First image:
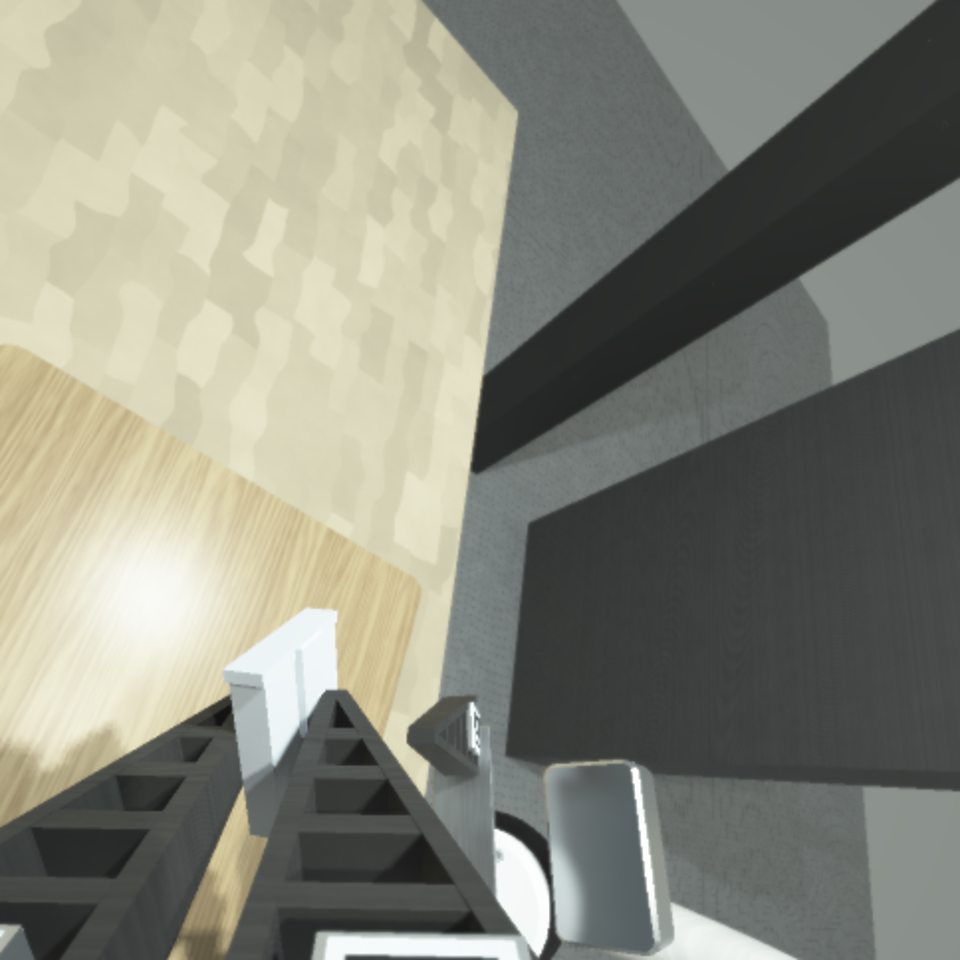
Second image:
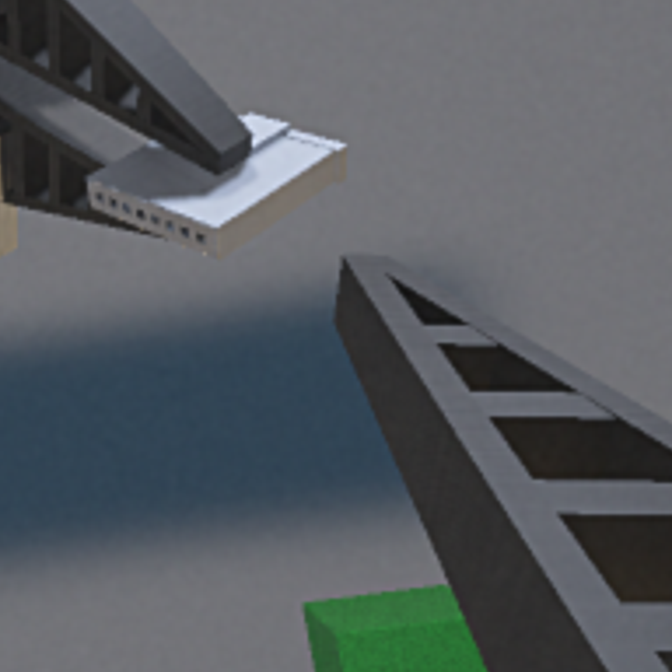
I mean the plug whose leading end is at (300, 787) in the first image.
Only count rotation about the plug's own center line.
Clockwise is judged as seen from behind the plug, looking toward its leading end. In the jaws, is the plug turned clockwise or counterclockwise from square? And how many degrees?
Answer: Clockwise, 13.5 degrees
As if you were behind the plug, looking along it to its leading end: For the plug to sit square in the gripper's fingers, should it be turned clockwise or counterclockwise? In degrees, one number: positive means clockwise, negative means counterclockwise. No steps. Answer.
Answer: -13.5
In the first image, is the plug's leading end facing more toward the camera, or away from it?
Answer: Away
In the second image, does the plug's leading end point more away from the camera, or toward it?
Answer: Toward
